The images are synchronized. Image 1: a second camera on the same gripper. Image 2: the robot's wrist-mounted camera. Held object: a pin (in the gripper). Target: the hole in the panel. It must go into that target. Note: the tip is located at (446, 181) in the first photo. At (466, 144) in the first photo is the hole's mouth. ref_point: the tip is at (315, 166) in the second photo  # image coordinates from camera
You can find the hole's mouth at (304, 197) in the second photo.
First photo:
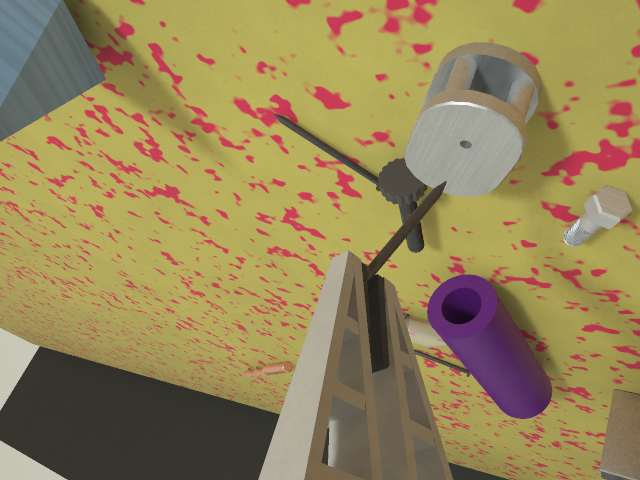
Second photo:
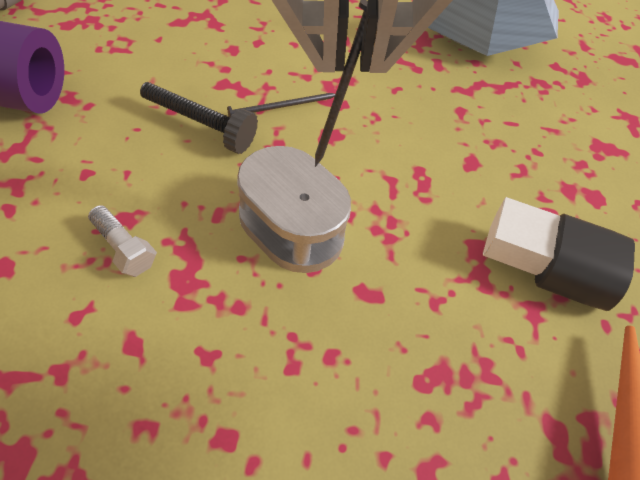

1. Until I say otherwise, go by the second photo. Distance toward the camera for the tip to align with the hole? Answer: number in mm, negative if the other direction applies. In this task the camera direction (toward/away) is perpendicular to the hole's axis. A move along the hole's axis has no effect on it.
0.3
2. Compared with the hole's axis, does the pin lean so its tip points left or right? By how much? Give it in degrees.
left, 11 degrees
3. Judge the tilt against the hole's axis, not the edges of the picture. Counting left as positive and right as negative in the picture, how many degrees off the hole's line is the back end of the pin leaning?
-11°
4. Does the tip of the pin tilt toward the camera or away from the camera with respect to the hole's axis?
toward
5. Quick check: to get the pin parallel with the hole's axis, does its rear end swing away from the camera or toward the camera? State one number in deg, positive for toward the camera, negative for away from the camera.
14
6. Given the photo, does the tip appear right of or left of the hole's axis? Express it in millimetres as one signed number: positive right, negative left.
2.0
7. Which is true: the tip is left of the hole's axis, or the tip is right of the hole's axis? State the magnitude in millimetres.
right, 2.0 mm
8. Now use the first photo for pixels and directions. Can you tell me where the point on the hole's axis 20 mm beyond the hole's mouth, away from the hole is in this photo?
(440, 217)
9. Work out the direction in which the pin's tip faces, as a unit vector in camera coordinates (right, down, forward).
[0.63, -0.70, 0.33]
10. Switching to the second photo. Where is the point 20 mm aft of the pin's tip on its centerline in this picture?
(339, 97)
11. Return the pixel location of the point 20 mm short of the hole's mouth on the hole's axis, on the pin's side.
(309, 143)
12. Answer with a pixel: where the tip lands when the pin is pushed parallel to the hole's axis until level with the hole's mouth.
(311, 197)
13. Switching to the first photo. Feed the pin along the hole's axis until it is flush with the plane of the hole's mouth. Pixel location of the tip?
(461, 139)
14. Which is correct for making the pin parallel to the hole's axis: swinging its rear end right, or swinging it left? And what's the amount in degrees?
right, 18 degrees
